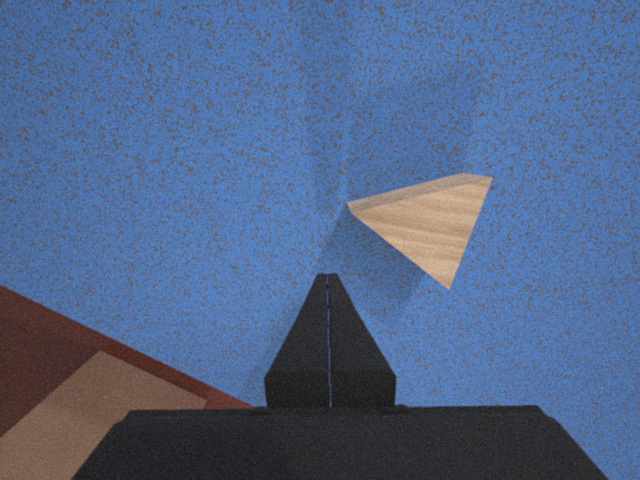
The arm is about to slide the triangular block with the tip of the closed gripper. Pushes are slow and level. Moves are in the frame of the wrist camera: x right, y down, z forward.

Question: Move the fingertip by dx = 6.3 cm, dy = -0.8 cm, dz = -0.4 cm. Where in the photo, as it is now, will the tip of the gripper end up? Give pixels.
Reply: (436, 265)

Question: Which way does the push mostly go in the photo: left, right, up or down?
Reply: right

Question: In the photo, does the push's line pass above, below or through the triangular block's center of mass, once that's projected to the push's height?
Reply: Below it

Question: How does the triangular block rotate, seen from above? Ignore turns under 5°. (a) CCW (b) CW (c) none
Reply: a

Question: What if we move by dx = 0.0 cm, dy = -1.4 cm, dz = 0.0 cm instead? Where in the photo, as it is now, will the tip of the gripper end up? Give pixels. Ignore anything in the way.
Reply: (326, 255)

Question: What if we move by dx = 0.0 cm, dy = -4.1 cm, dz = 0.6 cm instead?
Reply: (327, 210)
